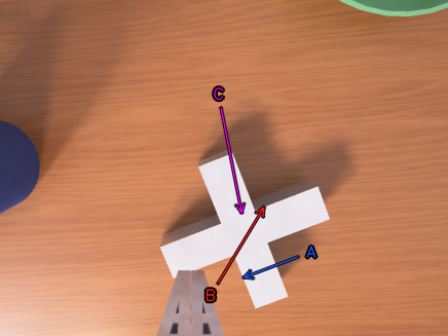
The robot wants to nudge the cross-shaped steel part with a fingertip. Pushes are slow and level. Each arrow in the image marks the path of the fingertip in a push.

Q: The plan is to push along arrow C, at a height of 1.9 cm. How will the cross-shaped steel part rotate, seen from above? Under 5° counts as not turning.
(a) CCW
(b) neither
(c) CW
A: b
